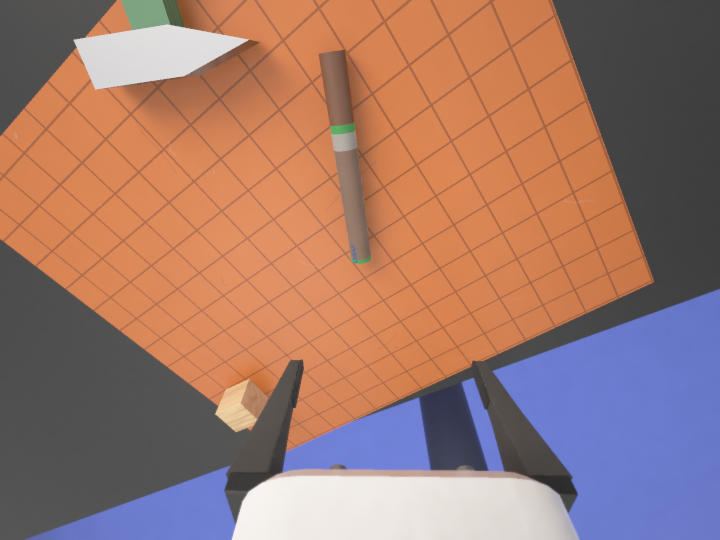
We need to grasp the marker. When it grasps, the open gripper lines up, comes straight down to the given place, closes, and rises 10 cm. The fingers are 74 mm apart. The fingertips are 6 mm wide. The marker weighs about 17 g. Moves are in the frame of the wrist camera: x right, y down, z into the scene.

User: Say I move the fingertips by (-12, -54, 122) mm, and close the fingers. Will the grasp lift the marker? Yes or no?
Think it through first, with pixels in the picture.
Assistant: Open fingertips: (312, 253) and (407, 253)
Their height above the table: 8 mm
Way in: clear.
The fingers overlap it by 9 mm from their tips.
Width at the pads: 16 mm
Once gripped, the pads press on it about 5° from head-on.
Weight: about 17 g
Center of mass: (348, 169), 66 mm horizontally from the middle of where it's gripped
The pads can hold that.
Answer: Yes
